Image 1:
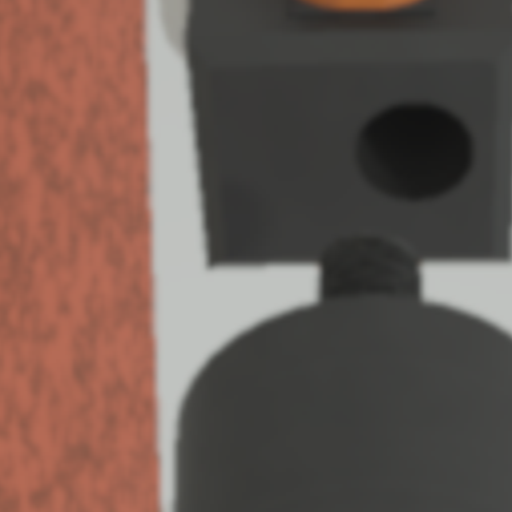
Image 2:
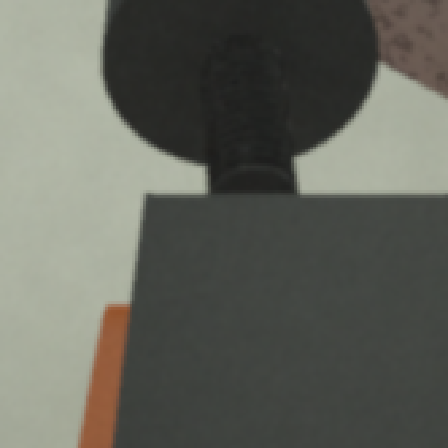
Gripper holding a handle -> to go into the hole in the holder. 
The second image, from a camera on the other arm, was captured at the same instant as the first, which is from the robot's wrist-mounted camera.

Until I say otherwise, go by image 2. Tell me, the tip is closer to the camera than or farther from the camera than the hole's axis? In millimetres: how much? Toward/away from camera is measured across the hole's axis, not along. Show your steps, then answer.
Image 2: tip at [253, 202], hole at [312, 253]
Image 1: tip at [369, 269], hole at [414, 152]
Let g be the gap along the axis, d the offset away from image 2's camera, and s the offset to the right in image 2
s ≈ -6.0 mm
In image 2 it looks 5.4 mm out along the axis: 0.73 g - 0.68 d - 0.02 s = 5.4
In image 1 it looks -4.9 mm across the axis (right is positive): -1.0 d + 0.03 s = -4.9
Solving: g = 11.6 mm, d = 4.7 mm
Final answer: 4.7 mm farther
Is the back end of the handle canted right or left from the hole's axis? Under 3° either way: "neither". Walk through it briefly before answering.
Tip at [253, 202]
30 mm back along its center line: [238, 32]
If it were straight, that would be at [260, 32]
The difference has a component of 22.7 px left
At about 8.02 px/mm, that's 22.7 / 8.02 = 2.8 mm
Its back end leans asin(2.8 / 30) = 5° that way, so its tip points right
Final answer: Left
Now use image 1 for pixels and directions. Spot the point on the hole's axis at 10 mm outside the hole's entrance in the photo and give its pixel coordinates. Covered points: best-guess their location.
[418, 206]
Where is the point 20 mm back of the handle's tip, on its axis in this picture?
[373, 415]
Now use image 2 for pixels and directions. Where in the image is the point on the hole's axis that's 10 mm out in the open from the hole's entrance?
[311, 181]
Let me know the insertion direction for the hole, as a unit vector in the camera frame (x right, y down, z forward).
[0.00, 0.64, -0.77]
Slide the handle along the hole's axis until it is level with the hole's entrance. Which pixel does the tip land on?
[250, 285]
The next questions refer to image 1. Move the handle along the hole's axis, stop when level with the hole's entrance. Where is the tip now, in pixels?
[368, 204]
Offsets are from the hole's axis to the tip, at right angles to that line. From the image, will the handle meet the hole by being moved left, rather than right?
No
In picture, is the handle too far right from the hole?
No
